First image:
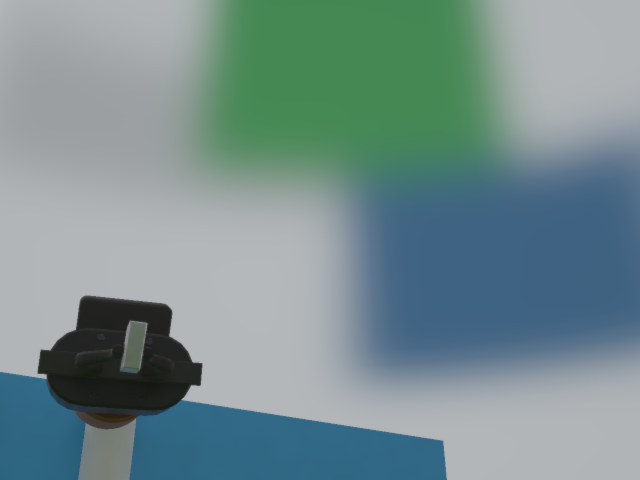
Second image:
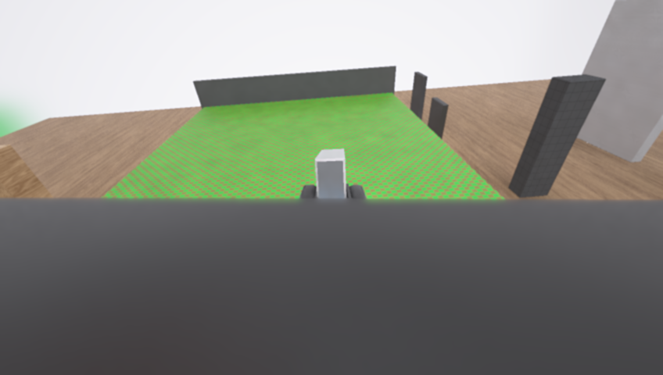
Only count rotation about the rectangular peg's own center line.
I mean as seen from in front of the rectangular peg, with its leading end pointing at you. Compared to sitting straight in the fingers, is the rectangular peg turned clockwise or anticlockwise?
clockwise
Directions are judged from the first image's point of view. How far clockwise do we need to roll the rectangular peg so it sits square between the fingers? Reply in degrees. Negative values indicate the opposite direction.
-3
